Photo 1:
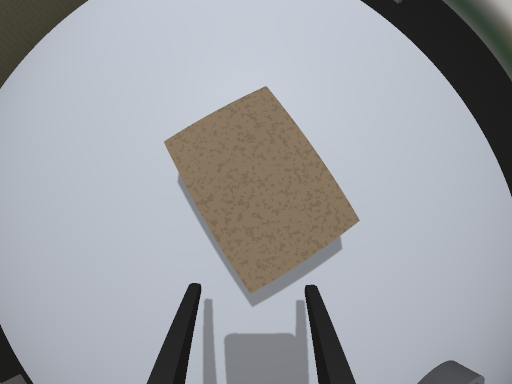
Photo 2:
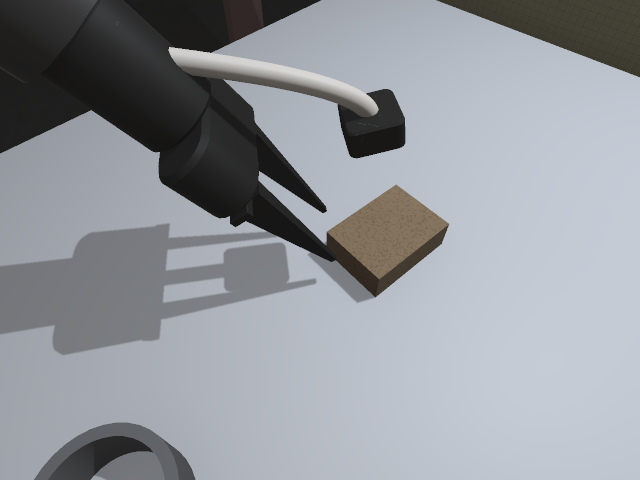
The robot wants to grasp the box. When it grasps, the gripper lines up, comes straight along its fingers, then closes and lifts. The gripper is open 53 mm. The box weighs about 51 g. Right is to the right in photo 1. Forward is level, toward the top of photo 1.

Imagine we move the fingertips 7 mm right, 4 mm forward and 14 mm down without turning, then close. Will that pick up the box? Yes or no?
No

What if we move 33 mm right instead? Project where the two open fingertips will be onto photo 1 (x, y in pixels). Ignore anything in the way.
[265, 287] and [361, 281]

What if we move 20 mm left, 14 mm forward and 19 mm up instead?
[147, 262] and [267, 269]

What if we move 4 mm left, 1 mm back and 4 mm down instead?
[195, 285] and [295, 287]

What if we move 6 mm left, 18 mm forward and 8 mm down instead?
[194, 250] and [291, 252]

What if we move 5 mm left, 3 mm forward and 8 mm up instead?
[186, 284] and [298, 287]
